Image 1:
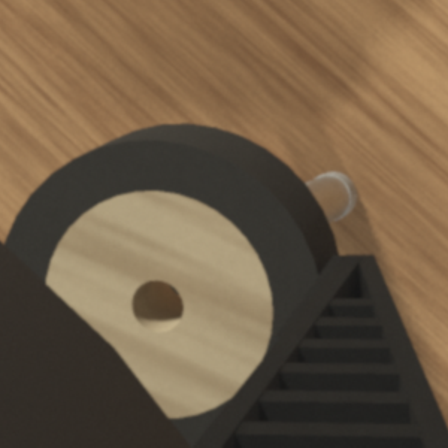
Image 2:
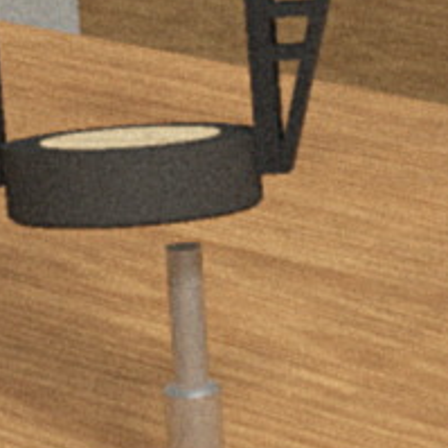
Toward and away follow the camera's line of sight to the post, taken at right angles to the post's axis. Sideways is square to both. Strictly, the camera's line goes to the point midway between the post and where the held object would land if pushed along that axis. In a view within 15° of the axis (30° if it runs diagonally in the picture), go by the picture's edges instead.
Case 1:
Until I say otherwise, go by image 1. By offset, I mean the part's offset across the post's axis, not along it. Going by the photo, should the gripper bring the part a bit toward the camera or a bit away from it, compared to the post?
A bit away from the camera, 6.5 mm.

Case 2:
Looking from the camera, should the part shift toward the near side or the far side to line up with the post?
Far side

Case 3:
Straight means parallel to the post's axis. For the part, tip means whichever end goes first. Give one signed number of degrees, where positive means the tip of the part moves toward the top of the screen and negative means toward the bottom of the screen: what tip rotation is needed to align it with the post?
-7
